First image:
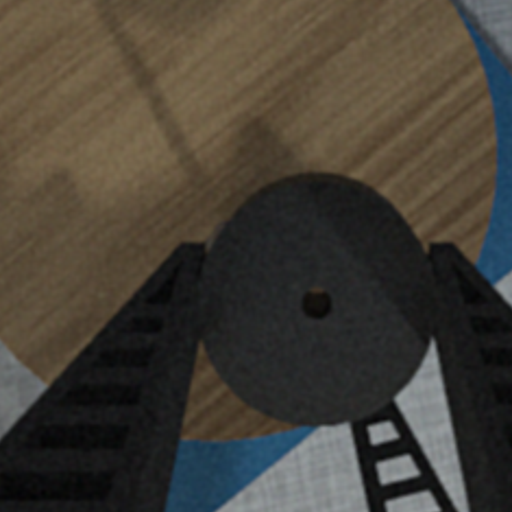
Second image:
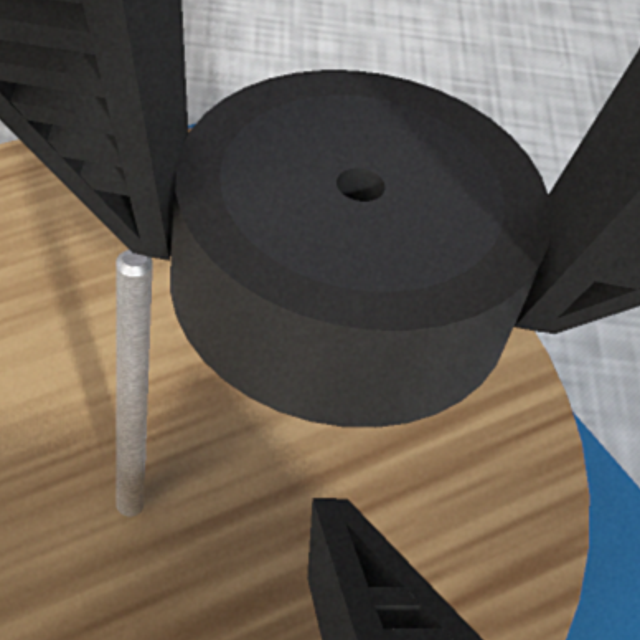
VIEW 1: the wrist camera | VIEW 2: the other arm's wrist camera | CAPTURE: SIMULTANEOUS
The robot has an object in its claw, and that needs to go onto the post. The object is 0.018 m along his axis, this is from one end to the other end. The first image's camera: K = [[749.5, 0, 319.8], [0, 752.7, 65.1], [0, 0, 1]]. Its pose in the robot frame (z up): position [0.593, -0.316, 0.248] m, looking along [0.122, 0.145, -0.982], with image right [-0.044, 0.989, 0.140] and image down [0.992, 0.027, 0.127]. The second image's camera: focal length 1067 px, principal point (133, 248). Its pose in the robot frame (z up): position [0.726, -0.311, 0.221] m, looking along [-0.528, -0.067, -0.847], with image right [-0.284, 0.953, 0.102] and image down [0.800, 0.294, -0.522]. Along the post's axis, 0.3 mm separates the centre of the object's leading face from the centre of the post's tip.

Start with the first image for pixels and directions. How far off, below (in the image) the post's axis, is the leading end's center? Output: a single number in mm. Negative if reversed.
-1
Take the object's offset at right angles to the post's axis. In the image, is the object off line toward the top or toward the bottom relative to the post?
Toward the top
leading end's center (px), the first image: (317, 278)
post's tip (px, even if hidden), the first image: (186, 283)
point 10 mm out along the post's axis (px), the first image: (176, 296)
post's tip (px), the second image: (134, 258)
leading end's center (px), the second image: (336, 289)
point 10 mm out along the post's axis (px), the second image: (135, 202)
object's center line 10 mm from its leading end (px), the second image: (349, 234)
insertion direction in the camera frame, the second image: [-0.01, 0.69, 0.73]
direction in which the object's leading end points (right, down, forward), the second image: [-0.01, 0.68, 0.73]
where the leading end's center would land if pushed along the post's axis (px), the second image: (336, 291)
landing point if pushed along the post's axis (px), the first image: (317, 278)
